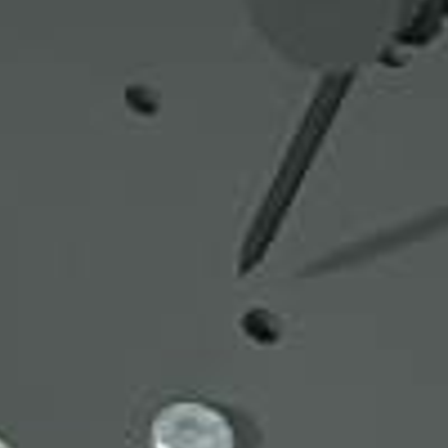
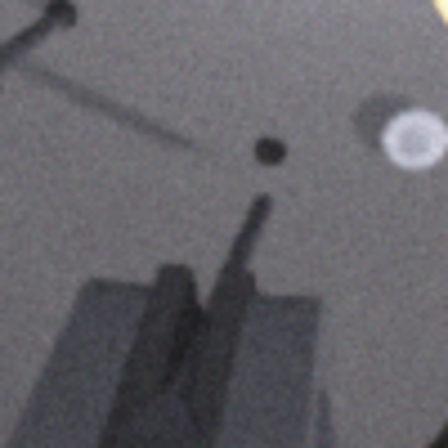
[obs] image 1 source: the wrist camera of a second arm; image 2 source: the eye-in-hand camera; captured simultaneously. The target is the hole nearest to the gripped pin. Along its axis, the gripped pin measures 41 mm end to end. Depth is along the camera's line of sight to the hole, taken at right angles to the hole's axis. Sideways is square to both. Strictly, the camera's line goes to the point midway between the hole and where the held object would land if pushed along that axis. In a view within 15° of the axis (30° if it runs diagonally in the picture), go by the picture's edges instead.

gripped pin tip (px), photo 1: [240, 276]
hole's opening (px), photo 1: [262, 325]
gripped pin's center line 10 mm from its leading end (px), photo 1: [288, 179]
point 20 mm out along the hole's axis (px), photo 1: [353, 144]
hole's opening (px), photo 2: [269, 151]
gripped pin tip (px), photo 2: [268, 193]
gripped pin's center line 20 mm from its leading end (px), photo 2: [228, 284]
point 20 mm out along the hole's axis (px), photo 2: [256, 231]
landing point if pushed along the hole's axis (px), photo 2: [269, 182]
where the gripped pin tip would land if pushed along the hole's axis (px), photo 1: [228, 301]
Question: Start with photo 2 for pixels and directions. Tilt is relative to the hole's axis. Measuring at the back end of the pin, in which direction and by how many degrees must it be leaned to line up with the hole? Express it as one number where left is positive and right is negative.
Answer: -6°
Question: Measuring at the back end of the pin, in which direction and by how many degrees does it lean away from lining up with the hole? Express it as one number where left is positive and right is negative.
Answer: +6°
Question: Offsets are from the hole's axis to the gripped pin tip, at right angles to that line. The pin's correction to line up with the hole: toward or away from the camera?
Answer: Toward
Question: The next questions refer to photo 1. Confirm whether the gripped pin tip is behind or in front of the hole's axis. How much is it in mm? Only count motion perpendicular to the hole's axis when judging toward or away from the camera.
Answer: 0.7 mm behind
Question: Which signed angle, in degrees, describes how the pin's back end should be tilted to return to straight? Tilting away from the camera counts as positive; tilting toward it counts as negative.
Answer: -6°
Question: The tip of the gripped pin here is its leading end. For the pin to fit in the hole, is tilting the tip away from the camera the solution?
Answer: Yes
